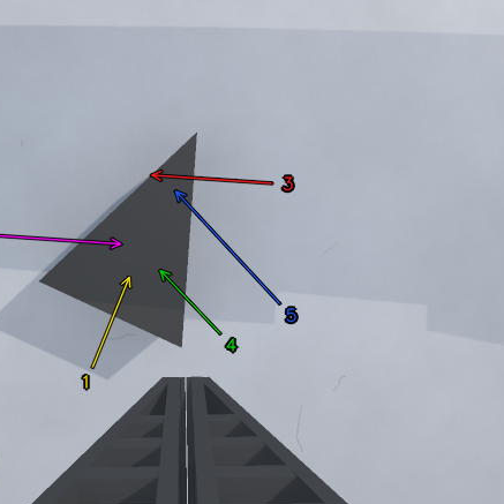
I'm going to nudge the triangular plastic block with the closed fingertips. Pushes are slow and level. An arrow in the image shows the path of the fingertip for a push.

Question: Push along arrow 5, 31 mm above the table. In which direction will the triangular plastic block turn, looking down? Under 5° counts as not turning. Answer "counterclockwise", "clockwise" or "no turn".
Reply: counterclockwise
